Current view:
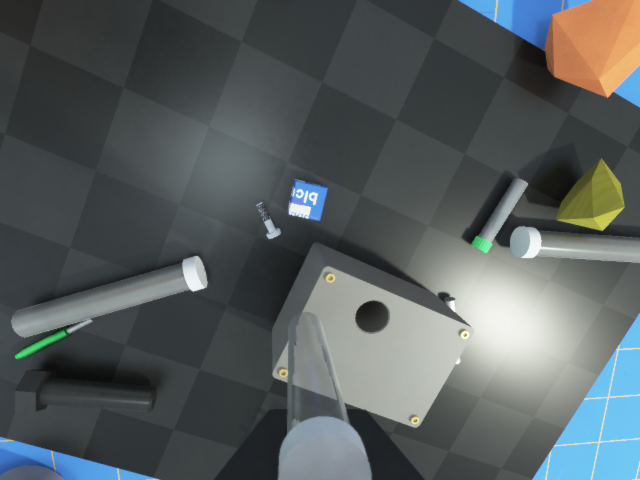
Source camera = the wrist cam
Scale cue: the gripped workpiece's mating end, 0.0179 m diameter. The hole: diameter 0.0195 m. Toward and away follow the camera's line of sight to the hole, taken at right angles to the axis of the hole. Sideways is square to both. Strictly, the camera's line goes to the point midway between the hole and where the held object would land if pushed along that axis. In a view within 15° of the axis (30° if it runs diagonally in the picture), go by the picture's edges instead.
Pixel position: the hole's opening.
(372, 317)
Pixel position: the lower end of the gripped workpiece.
(305, 327)
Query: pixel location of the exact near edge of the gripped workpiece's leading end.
(299, 314)
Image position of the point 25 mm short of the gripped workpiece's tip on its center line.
(307, 343)
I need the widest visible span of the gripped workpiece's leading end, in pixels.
30
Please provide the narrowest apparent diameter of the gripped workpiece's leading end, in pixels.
29
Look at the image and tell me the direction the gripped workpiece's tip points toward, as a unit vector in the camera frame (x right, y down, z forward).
[-0.05, -0.08, 1.00]
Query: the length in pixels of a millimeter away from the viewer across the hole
1.6
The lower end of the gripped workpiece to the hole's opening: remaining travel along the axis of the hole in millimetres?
11.1 mm
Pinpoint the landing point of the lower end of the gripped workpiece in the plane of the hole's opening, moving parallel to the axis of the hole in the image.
(303, 319)
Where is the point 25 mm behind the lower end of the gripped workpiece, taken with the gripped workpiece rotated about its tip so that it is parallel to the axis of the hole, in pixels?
(310, 351)
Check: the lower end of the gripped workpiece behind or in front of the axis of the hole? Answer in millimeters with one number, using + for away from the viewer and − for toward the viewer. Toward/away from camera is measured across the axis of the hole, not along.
-14.7
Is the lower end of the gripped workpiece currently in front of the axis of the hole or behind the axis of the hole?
in front
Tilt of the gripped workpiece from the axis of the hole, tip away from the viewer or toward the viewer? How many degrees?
9.7 degrees away
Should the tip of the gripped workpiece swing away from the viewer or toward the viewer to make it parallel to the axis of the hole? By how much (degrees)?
9.7 degrees toward
